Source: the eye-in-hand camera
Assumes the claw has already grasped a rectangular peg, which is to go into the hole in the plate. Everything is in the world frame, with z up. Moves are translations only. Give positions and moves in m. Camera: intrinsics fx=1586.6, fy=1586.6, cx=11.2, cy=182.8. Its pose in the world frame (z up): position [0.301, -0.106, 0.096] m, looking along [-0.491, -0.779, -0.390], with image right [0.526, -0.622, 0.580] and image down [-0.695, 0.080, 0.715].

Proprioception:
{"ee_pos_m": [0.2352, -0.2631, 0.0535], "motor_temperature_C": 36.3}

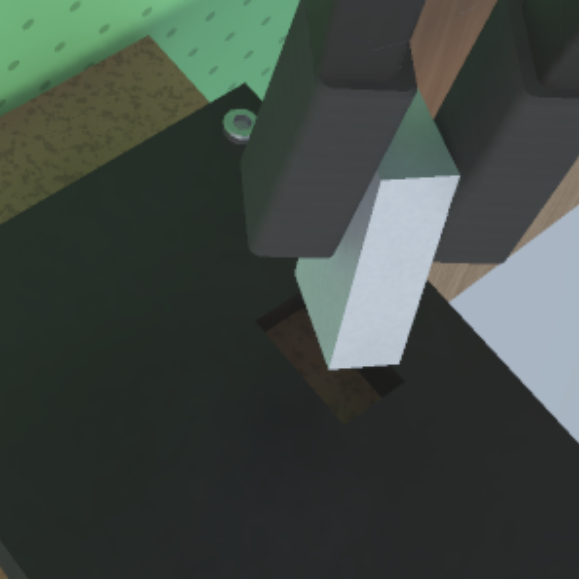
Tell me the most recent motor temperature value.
36.3 C
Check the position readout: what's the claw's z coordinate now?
0.0535 m
